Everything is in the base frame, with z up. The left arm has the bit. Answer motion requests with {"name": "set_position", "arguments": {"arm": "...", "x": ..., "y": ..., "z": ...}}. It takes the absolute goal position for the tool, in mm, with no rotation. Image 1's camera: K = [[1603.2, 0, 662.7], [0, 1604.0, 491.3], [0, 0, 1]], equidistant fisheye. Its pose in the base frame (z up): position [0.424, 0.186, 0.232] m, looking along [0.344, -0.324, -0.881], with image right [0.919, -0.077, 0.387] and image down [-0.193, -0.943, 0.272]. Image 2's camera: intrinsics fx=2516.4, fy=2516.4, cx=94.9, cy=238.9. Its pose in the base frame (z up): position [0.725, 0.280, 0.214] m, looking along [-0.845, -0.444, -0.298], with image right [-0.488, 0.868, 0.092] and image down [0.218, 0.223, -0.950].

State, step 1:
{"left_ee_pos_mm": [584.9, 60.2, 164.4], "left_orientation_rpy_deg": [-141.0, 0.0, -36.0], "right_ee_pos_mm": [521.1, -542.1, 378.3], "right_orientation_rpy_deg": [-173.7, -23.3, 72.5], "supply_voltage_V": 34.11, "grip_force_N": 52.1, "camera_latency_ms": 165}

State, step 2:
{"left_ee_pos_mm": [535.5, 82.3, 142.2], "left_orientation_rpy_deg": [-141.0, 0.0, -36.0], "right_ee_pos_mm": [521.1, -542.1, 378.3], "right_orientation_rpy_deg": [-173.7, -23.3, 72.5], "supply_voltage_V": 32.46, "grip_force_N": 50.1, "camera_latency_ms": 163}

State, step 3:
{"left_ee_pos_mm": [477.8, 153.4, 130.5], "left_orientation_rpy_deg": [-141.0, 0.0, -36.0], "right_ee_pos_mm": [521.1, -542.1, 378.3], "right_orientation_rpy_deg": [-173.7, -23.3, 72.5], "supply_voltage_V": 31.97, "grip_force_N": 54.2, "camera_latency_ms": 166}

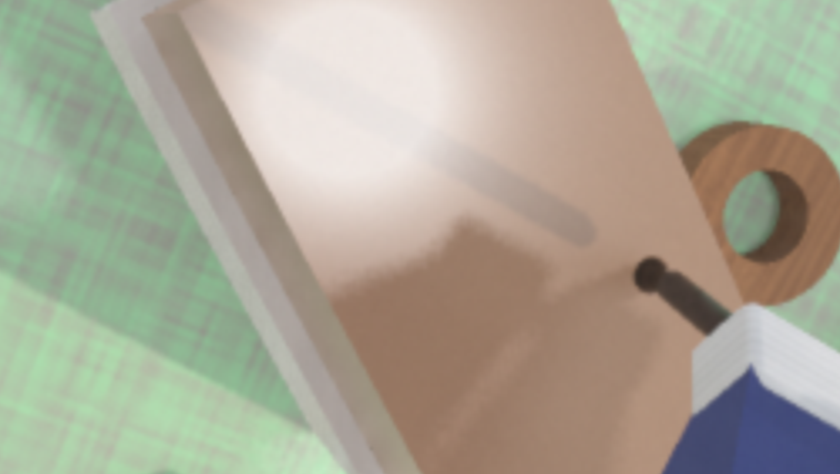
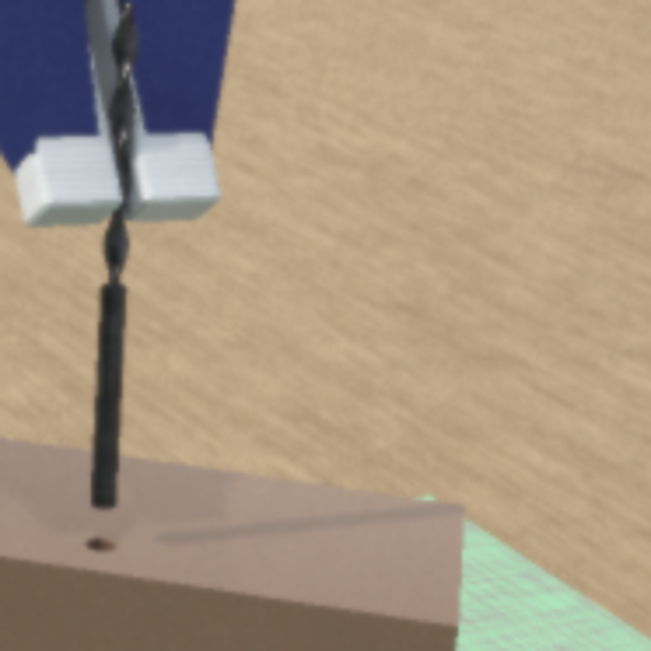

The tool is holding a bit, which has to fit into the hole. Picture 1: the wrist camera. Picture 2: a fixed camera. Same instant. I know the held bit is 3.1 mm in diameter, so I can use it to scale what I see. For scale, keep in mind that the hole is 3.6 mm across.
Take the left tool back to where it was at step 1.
{"name": "set_position", "arguments": {"arm": "left", "x": 584.9, "y": 60.2, "z": 164.4}}
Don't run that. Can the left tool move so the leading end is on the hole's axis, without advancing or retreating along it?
{"name": "set_position", "arguments": {"arm": "left", "x": 477.8, "y": 153.6, "z": 130.5}}
